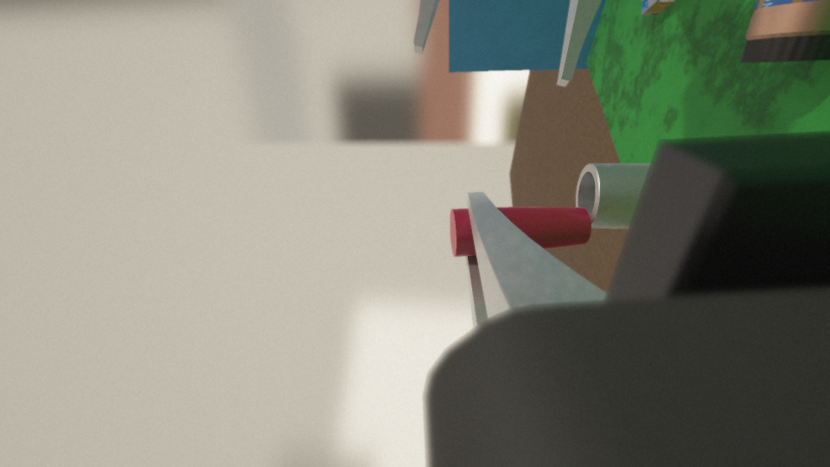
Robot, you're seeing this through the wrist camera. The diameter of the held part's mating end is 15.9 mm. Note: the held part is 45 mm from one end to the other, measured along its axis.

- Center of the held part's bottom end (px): (581, 225)
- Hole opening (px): (586, 195)
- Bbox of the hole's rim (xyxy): [577, 171, 595, 219]
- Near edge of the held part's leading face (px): (591, 226)
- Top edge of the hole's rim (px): (587, 171)
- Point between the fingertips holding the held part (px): (472, 221)
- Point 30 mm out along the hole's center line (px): (499, 194)
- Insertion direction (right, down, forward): [0.99, 0.03, -0.12]
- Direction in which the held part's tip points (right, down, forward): [1.00, -0.06, 0.02]
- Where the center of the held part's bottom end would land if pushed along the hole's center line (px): (585, 225)
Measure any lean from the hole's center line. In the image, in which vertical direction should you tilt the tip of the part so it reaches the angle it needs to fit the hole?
Down
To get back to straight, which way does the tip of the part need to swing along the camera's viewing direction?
Toward the camera
